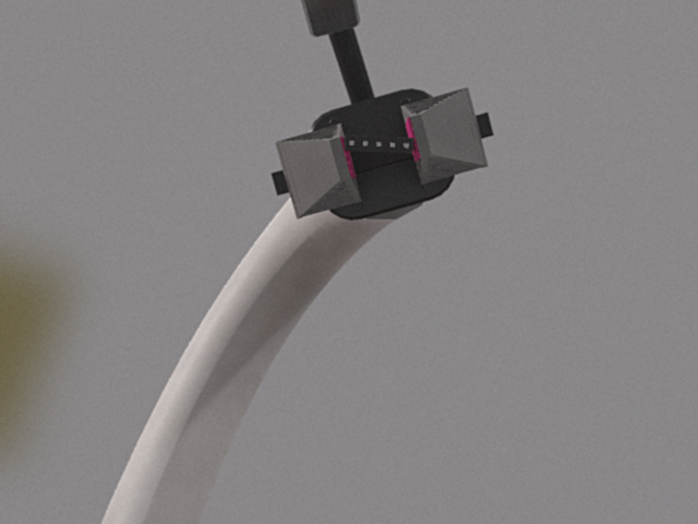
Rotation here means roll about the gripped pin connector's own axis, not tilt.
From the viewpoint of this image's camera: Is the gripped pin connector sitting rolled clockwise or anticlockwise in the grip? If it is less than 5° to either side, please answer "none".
clockwise
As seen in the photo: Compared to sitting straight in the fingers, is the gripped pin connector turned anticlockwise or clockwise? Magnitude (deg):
clockwise, 18°
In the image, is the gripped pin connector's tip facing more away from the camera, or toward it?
toward
